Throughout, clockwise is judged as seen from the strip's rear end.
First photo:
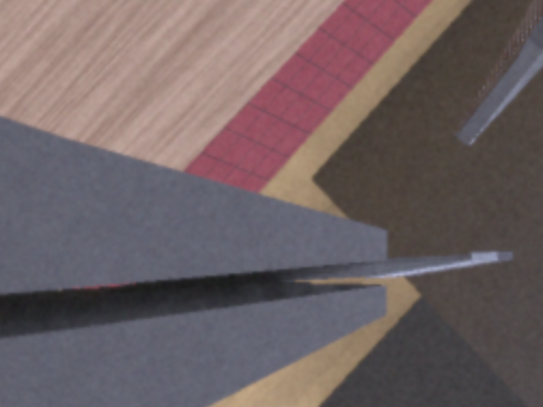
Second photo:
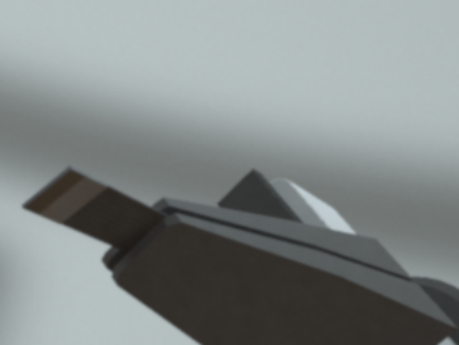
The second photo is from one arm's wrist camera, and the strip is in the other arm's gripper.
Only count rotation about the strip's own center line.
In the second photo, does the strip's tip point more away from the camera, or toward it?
Toward

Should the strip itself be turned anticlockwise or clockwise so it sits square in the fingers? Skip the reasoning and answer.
Clockwise

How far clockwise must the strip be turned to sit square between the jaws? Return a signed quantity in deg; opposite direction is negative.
9
